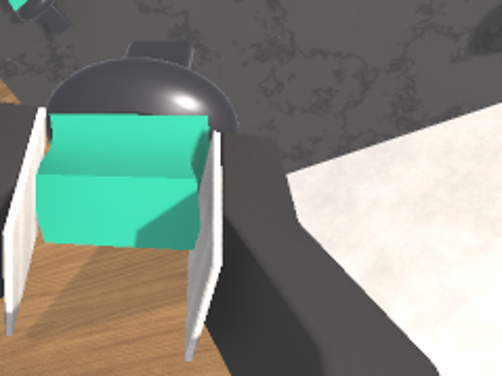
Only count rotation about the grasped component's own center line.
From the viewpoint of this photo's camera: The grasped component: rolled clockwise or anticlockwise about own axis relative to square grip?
Anticlockwise
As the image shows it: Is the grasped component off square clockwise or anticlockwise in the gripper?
Anticlockwise
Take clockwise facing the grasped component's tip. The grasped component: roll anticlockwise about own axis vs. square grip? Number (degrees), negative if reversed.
-14
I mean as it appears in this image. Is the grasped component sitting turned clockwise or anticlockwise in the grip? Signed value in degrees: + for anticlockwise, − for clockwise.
14
